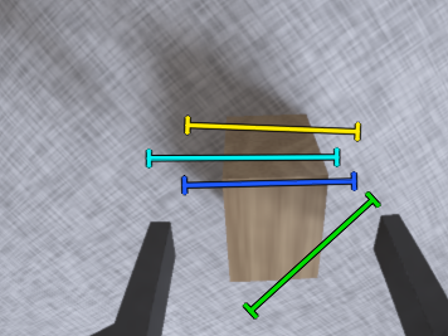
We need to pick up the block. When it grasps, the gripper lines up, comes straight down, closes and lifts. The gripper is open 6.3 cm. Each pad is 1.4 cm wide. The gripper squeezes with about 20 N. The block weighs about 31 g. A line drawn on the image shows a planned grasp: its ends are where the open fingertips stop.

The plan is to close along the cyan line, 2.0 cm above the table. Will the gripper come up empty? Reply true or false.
false
